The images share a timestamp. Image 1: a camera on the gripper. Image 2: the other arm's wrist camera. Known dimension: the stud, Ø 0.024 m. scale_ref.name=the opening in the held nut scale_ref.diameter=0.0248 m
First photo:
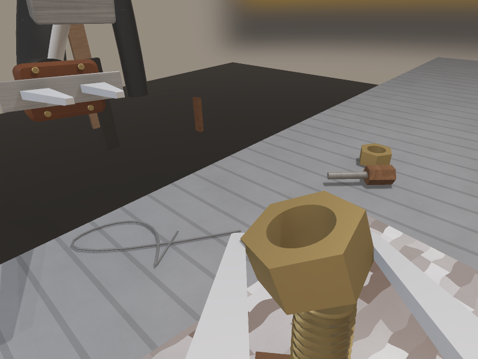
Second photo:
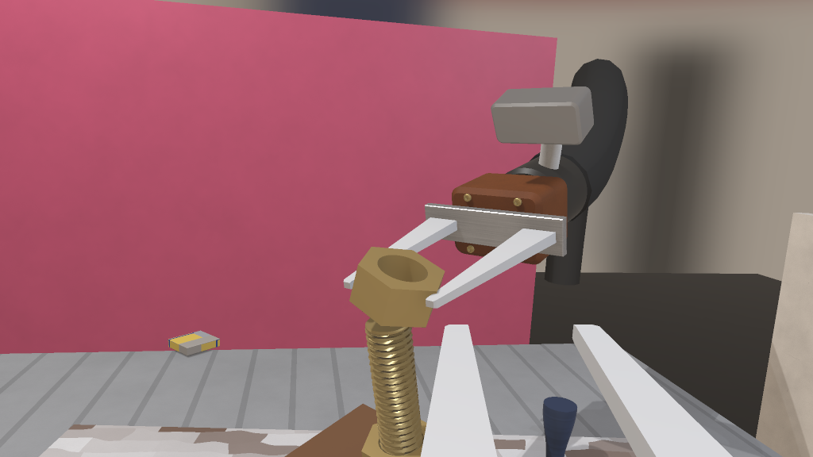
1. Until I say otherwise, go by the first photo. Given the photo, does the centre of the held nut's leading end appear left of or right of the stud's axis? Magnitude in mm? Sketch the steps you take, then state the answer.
Leading end at (314, 268), stud at (325, 294)
Gap along the axis ≈ 11.2 mm
Pushed straight on, it lands at (312, 293)
Its miss has a component of 13.4 px left
Scale that way ≈ 2.72 px/mm
Offset = 13.4 / 2.72 = 4.9 mm
Answer: Left, 4.9 mm
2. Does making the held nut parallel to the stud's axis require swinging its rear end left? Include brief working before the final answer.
Leading end at (314, 268)
20 mm back along its center line: (300, 225)
If it were straight, that would be at (318, 219)
The difference has a component of 16.7 px left
At about 2.92 px/mm, that's 16.7 / 2.92 = 5.7 mm
Its rear end leans asin(5.7 / 20) = 17° that way, so its leading end points right
Answer: No
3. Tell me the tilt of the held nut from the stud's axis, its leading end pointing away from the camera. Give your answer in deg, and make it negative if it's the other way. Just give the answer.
12
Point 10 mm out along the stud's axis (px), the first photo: (327, 272)
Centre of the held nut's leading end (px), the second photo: (392, 303)
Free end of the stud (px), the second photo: (387, 321)
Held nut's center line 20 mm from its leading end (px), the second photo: (402, 268)
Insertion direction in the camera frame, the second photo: [0.09, 0.95, 0.31]
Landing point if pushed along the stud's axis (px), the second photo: (395, 324)
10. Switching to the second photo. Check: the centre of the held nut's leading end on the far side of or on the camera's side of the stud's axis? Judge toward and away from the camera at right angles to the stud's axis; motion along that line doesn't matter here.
Camera's side
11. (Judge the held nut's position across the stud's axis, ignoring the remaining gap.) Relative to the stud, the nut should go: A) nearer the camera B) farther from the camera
B
